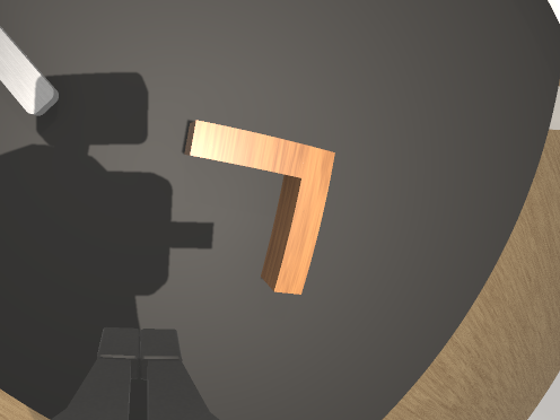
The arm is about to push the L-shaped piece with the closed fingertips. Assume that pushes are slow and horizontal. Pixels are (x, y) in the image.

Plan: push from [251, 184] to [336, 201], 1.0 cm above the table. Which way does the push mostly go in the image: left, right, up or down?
right

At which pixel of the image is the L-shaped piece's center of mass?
[276, 190]

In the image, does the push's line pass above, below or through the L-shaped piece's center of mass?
Through it

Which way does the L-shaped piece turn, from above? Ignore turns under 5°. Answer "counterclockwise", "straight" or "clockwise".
straight
